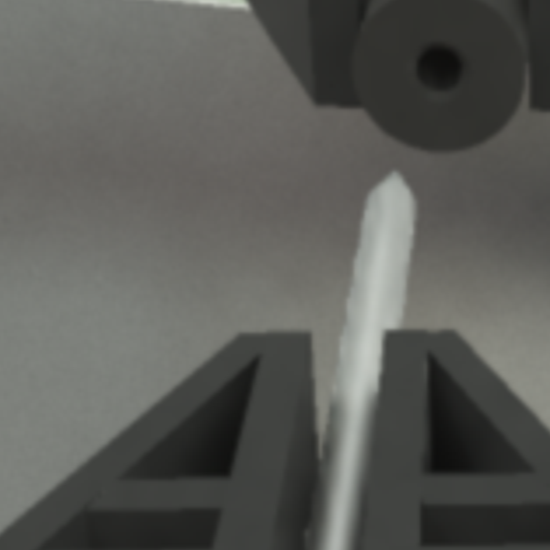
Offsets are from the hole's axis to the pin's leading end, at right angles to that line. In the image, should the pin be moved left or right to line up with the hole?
Right

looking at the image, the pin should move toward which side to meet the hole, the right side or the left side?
the right side

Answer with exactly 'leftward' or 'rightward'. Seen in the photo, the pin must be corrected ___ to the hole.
rightward

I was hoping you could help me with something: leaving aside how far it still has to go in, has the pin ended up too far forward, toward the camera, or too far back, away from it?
back

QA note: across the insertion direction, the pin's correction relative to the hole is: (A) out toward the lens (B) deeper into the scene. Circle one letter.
A

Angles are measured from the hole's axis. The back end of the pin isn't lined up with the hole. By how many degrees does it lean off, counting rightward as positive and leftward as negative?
+3°

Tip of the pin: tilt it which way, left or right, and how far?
3° to the right

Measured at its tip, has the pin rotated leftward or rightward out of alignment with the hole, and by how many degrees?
Leftward, 3°
